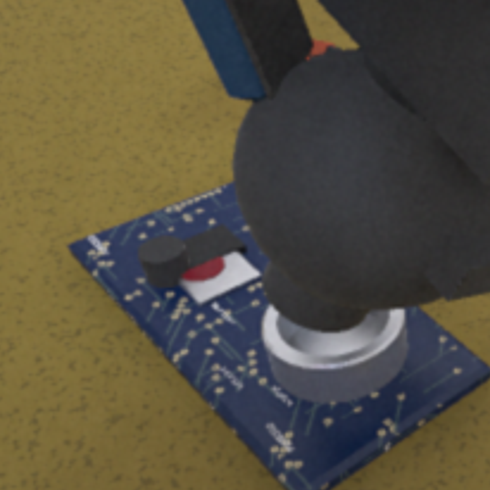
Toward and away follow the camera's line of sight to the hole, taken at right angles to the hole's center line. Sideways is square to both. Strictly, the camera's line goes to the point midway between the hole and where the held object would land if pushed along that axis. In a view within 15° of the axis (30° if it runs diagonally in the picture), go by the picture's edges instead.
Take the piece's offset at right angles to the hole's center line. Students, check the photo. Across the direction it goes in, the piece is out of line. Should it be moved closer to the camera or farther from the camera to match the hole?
Farther
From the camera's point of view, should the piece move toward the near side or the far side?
Toward the far side.
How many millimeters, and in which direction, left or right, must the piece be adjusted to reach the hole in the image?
2.0 mm, right
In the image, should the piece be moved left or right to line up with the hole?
Right
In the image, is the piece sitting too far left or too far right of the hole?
Left
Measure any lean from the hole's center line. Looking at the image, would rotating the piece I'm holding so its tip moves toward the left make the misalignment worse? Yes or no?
Yes
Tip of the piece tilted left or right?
Left
